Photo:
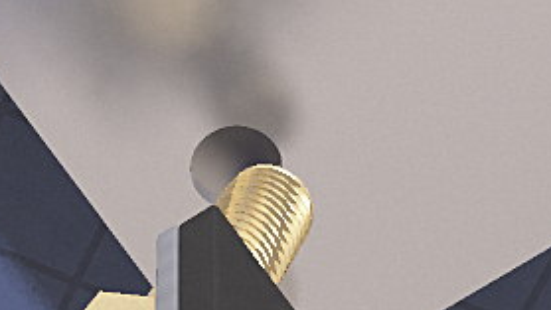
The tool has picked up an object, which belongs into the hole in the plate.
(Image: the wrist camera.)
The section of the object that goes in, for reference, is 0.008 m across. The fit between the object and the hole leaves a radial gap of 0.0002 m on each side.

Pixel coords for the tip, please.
x=270, y=206
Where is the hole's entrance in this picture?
x=236, y=168
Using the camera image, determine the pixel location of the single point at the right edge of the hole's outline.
x=282, y=164
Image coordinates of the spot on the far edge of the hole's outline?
x=240, y=210
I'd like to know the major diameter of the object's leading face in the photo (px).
91 px
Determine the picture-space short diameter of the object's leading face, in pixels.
79 px
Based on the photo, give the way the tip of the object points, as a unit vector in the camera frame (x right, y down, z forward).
[0.31, -0.15, 0.94]
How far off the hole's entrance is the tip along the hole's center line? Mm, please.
8.1 mm
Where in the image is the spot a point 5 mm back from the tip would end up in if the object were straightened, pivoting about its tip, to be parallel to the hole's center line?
x=273, y=235
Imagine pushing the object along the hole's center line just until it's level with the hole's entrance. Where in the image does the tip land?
x=266, y=162
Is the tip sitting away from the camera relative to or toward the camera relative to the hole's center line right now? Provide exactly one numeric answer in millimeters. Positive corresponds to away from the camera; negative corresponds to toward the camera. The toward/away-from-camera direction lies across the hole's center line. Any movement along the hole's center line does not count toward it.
-0.4
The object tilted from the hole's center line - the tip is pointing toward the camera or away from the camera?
Away
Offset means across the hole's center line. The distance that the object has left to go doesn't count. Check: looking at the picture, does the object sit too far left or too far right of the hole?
Too far right
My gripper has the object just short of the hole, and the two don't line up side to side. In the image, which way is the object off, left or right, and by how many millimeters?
Right, 2.7 mm
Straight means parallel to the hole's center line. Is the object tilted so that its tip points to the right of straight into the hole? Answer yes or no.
yes
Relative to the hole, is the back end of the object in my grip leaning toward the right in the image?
No
